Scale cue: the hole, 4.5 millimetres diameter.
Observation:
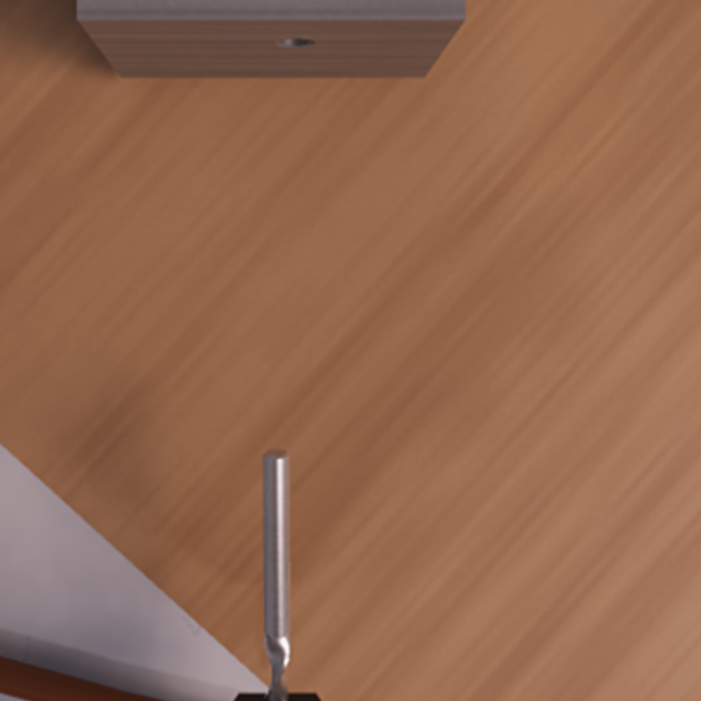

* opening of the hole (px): [295, 43]
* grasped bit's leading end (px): [275, 452]
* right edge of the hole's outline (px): [313, 43]
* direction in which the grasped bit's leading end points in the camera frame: [-0.01, -0.99, -0.14]
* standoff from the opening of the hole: 48.8 mm
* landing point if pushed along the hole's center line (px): [275, 36]
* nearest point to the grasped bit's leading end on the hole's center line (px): [295, 447]
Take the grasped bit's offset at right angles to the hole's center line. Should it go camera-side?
No.
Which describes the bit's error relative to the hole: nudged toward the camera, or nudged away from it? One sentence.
It's nudged toward the camera.
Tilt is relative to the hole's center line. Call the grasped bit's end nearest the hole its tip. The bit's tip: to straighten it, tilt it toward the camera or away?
Away, by 10°.
